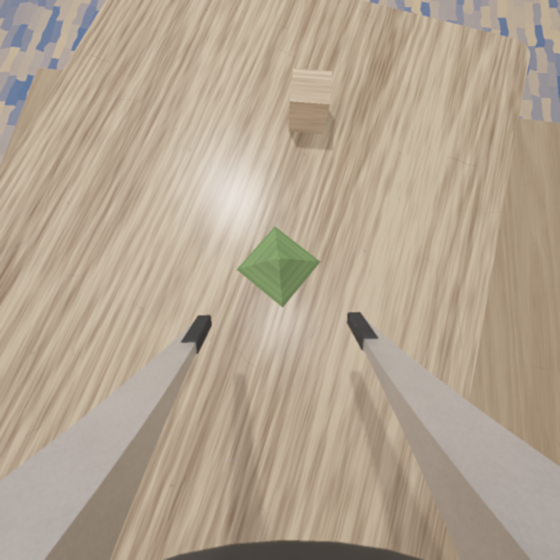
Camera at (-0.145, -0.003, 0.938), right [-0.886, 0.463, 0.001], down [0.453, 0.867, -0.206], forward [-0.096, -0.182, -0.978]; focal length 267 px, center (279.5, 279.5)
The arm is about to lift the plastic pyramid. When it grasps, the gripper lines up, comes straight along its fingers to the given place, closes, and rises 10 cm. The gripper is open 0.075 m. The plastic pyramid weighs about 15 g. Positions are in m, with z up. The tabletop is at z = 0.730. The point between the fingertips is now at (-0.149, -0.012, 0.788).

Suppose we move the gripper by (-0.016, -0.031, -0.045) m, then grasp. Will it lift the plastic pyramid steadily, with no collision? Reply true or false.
false

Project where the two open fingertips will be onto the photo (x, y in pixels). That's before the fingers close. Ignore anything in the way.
(229, 277) and (329, 275)

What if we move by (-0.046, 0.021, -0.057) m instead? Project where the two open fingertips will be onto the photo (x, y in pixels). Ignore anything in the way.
(296, 320) and (393, 318)

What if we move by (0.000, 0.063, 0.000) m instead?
(262, 429) and (408, 426)

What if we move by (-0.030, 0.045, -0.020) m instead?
(295, 365) and (418, 362)

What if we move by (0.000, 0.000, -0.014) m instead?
(217, 321) and (340, 319)

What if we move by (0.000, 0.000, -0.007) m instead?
(214, 321) and (343, 318)

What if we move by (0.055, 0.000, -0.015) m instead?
(132, 365) and (260, 363)

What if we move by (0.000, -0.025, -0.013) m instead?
(199, 284) and (320, 282)

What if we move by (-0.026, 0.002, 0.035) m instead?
(248, 293) and (420, 289)
